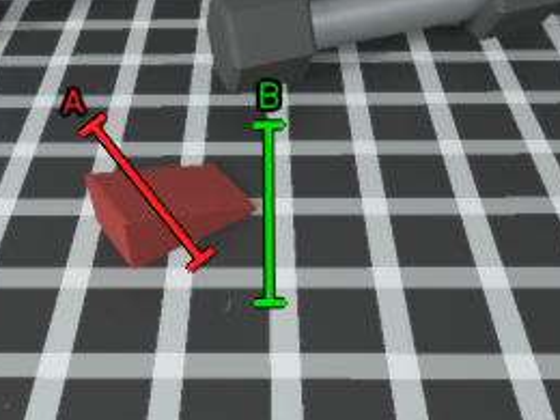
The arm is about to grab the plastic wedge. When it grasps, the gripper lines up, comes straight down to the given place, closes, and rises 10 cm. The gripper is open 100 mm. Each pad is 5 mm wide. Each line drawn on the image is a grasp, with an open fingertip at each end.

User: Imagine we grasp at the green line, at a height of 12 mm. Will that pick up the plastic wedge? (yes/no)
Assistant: no
